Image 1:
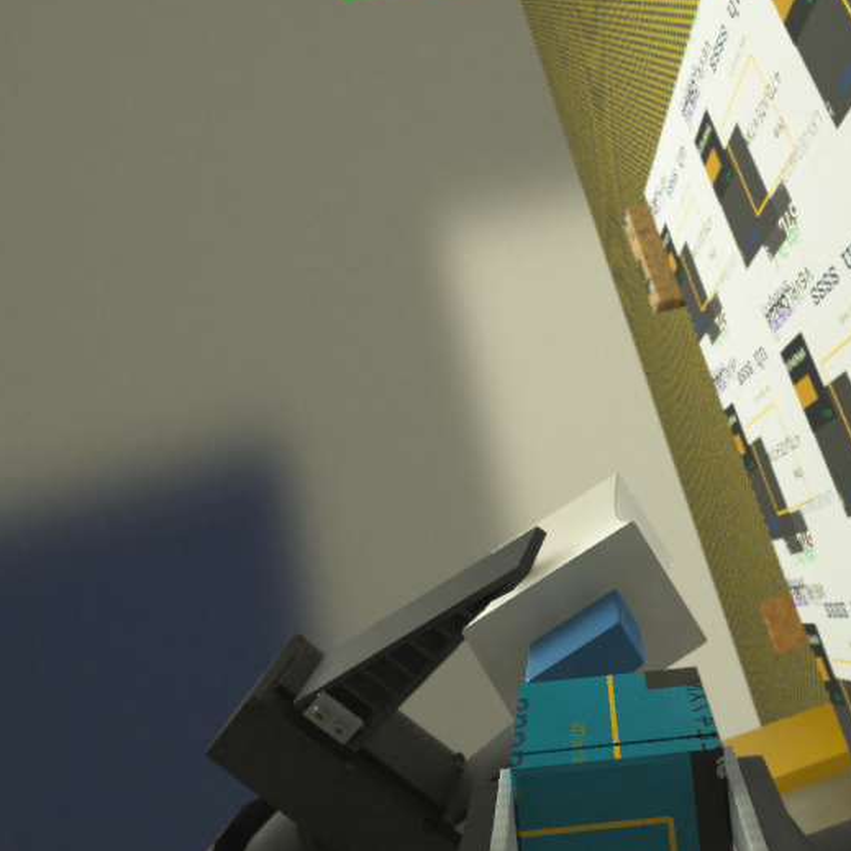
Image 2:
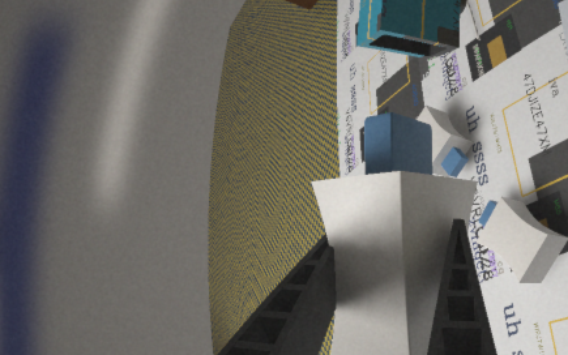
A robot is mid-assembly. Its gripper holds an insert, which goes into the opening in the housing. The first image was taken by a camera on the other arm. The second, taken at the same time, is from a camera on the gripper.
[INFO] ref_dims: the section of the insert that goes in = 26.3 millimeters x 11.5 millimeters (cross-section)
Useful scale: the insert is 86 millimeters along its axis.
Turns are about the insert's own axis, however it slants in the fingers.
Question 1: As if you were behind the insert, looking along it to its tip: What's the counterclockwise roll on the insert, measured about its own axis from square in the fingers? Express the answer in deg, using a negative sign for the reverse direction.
21
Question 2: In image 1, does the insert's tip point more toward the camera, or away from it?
toward
